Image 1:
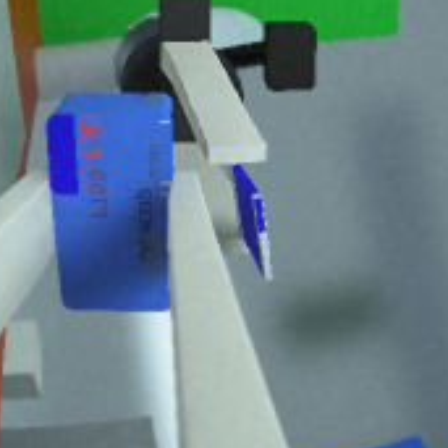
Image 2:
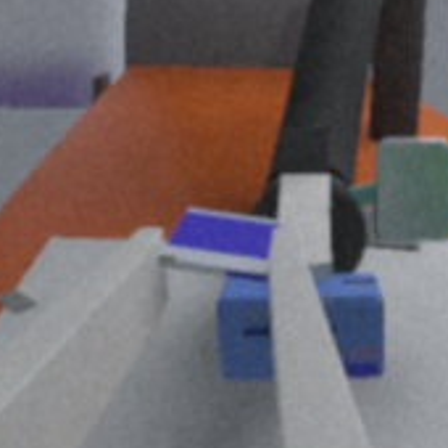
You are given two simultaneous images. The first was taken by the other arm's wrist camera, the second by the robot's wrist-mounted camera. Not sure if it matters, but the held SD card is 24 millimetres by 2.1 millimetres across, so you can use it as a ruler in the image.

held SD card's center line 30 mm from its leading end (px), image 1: [238, 196]
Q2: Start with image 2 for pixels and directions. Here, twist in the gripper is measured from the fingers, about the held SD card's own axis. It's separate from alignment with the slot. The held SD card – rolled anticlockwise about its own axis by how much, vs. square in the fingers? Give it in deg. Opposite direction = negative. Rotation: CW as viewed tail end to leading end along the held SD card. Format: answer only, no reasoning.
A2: -8.9
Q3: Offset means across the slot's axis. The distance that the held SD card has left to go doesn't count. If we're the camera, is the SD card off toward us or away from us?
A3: toward us
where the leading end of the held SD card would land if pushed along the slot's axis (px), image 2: [234, 218]
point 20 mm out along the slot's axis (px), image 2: [286, 365]
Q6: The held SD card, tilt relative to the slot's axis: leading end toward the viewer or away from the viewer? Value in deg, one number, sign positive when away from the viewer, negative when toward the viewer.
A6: -6.8
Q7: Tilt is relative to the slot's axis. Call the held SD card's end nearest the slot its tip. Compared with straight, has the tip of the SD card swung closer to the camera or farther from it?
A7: closer
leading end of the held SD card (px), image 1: [263, 239]
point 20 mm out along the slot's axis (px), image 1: [140, 167]
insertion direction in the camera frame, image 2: [-0.01, -0.08, 1.00]
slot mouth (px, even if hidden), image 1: [135, 195]
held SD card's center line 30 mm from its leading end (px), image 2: [216, 267]
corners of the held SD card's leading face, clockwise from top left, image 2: [188, 207], [281, 221], [280, 228], [188, 215]
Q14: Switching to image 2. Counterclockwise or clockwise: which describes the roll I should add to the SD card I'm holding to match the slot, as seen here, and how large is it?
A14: Counterclockwise, 8.9°.
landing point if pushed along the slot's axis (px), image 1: [263, 240]
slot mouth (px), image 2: [289, 331]
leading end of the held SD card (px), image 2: [234, 218]
